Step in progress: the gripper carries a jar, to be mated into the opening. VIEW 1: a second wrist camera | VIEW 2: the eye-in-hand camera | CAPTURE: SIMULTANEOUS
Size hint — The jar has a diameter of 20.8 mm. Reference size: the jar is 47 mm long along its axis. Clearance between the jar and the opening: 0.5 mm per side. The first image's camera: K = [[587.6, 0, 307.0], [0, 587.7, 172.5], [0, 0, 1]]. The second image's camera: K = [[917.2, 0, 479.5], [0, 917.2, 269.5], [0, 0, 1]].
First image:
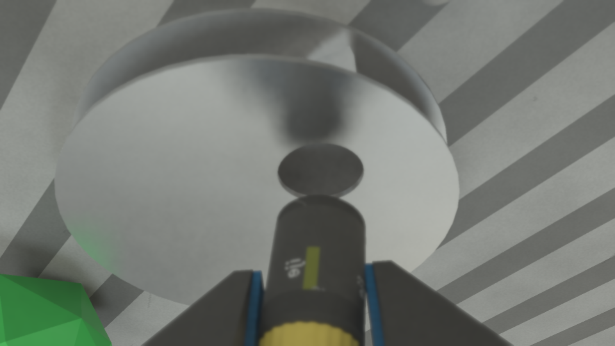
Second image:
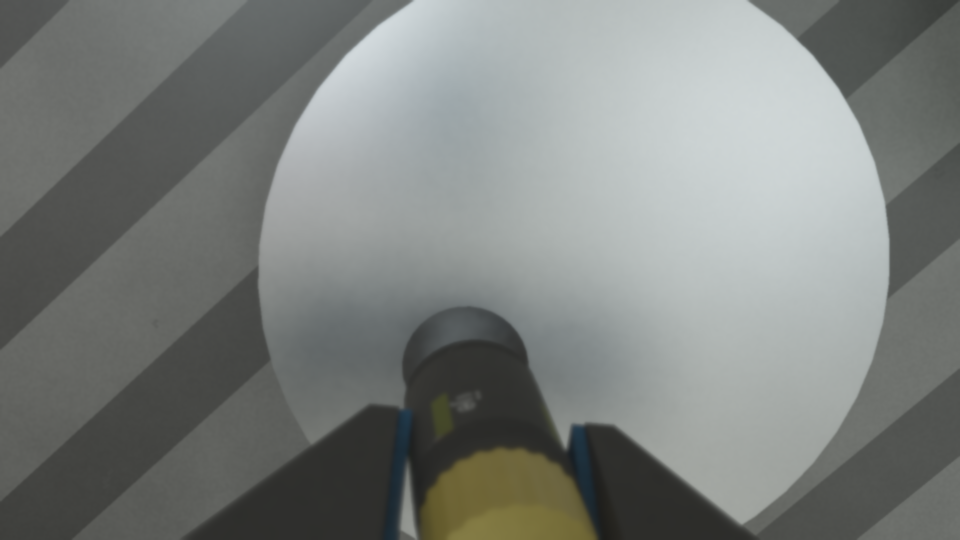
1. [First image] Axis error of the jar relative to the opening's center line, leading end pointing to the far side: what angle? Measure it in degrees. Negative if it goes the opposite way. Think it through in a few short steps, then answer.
Leading end at (321, 220)
30 mm back along its center line: (312, 331)
If it were straight, that would be at (327, 340)
The difference has a component of 8.1 px to the near side
At about 2.34 px/mm, that's 8.1 / 2.34 = 3.5 mm
Its back end leans asin(3.5 / 30) = 7° that way, so its leading end points to the far side
Answer: 7
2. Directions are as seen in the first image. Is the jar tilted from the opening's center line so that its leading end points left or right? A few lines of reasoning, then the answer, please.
Leading end at (321, 220)
30 mm back along its center line: (312, 331)
If it were straight, that would be at (327, 340)
The difference has a component of 15.0 px left
At about 5.04 px/mm, that's 15.0 / 5.04 = 3.0 mm
Its back end leans asin(3.0 / 30) = 6° that way, so its leading end points right
Answer: Right
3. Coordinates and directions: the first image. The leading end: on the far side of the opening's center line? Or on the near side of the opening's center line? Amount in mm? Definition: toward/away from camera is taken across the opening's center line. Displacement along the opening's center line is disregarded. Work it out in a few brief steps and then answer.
The first image: leading end at (321, 220), opening at (320, 173)
The second image: leading end at (470, 396), opening at (465, 368)
Let g be the gap along the axis, d the offset away from the first image's camera, and s the offset to the right in the first image
s ≈ -0.5 mm
In the first image it looks 11.0 mm out along the axis: 0.74 g + 0.67 d = 11.0
In the second image it looks 4.4 mm out along the axis: 0.28 g - 0.94 d - 0.18 s = 4.4
Solving: g = 15.0 mm, d = -0.1 mm
Answer: 0.1 mm to the near side
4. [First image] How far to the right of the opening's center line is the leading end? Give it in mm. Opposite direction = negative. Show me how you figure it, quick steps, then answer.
Leading end at (321, 220), opening at (320, 173)
Gap along the axis ≈ 14.9 mm
Pushed straight in, it lands at (318, 173)
Its miss has a component of 1.9 px left
Scale that way ≈ 3.98 px/mm
Offset = 1.9 / 3.98 = 0.5 mm
Answer: -0.5
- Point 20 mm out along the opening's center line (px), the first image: (324, 238)
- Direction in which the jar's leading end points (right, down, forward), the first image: [0.08, -0.66, 0.75]
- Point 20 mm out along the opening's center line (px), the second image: (468, 406)
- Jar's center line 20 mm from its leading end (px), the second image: (486, 460)
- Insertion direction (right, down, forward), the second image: [-0.03, -0.18, 0.98]
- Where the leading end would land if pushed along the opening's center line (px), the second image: (468, 369)
